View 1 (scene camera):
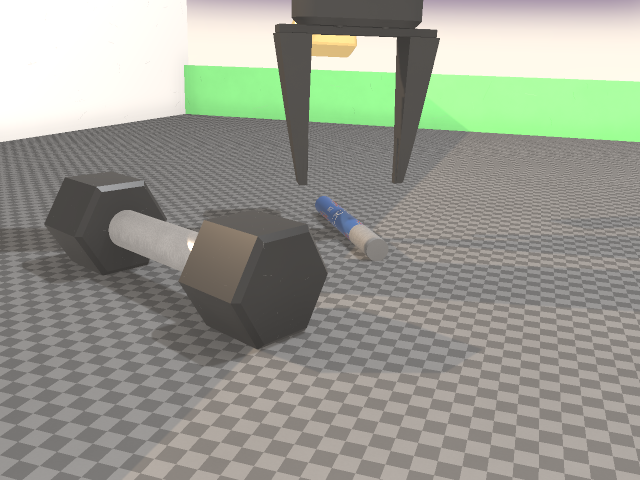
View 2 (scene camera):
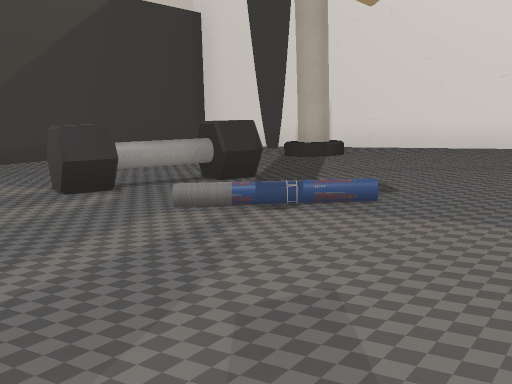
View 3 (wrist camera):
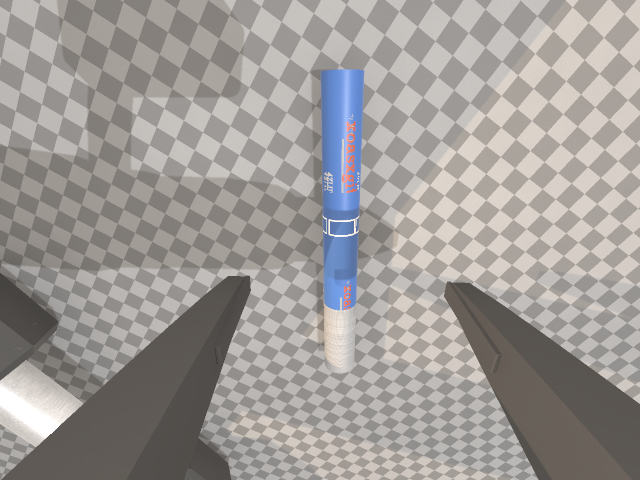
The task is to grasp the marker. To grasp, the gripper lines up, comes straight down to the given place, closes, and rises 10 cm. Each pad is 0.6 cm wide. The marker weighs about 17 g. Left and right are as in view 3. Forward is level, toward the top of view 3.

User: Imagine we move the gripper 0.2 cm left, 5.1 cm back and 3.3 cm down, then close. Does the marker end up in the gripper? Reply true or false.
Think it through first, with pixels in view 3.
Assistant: Open fingertips: (269, 333) and (403, 337)
Their height above the table: 0.8 cm
Way in: clear.
The fingers overlap it by 0.8 cm from their tips.
Width at the pads: 1.5 cm
Once gripped, the pads press on it about 5° from head-on.
Weight: about 17 g
Center of mass: (340, 246), 5.2 cm horizontally from the middle of where it's gripped
The pads can hold that.
Answer: true

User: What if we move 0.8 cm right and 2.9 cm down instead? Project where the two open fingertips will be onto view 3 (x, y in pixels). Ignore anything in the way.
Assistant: (282, 248) and (439, 253)

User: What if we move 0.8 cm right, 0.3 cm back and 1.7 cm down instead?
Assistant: (279, 267) and (448, 272)
